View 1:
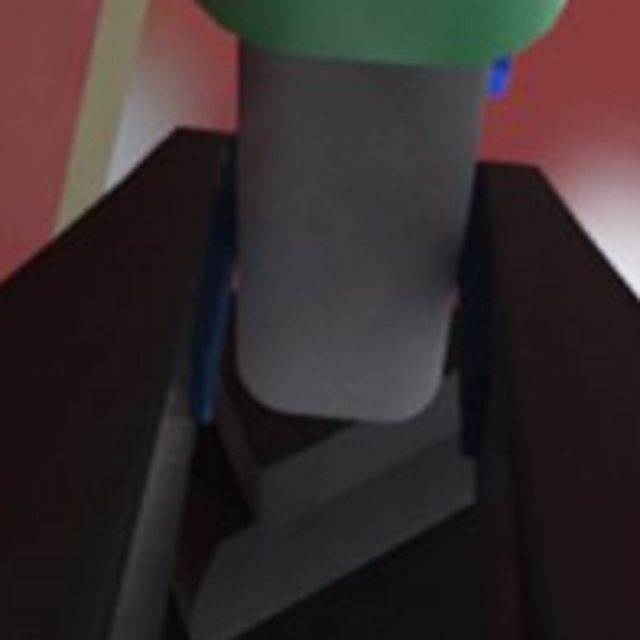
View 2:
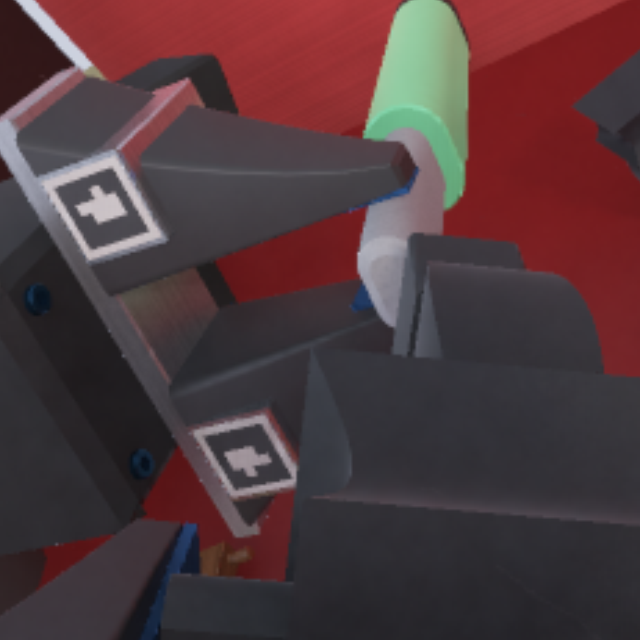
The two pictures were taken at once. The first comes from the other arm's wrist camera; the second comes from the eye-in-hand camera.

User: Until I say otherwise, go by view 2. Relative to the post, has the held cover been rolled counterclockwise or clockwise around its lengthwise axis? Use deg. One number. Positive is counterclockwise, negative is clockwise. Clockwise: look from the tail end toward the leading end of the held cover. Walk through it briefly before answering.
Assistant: Across its leading end, its midline runs from (398, 305) to (506, 315)
Matched to the post, that would run from (402, 330) to (503, 290)
So it's rolled about 30° clockwise
So: -30
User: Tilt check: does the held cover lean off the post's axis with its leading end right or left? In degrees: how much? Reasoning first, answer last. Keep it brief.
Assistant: Leading end at (452, 310)
50 mm back along its center line: (504, 572)
If it were straight, that would be at (440, 593)
The difference has a component of 61.4 px right
At about 10.91 px/mm, that's 61.4 / 10.91 = 5.6 mm
Its tail end leans asin(5.6 / 50) = 6° that way, so its leading end points left
So: left, 6°
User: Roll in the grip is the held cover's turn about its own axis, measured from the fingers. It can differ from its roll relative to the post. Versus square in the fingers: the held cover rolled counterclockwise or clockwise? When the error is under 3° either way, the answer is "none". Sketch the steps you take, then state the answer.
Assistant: Across its leading end, its midline runs from (398, 305) to (506, 315)
Square in the fingers, that would run from (397, 310) to (507, 310)
So it's rolled about 6° clockwise
So: clockwise
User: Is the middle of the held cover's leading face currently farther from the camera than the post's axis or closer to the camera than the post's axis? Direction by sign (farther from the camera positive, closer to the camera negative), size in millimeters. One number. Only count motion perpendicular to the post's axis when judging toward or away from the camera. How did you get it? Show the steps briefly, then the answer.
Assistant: View 2: leading end at (452, 310), post at (396, 291)
View 1: leading end at (336, 331), post at (337, 370)
Let g be the gap along the axis, d the offset away from view 2's camera, and s the offset to the right in view 2
s ≈ 8.1 mm
In view 2 it looks 1.4 mm out along the axis: 0.51 g + 0.86 d - 0.04 s = 1.4
In view 1 it looks -0.4 mm across the axis (right is positive): -0.87 d - 0.49 s = -0.4
Solving: g = 10.3 mm, d = -4.1 mm
So: -4.1
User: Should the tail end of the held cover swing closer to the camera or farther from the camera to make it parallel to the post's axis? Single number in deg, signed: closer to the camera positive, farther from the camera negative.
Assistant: -3
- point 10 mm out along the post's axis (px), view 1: (332, 433)
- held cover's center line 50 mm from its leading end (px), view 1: (320, 513)
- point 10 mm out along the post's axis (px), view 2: (391, 328)
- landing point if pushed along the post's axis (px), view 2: (454, 272)
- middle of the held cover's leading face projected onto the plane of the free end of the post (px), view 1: (341, 265)
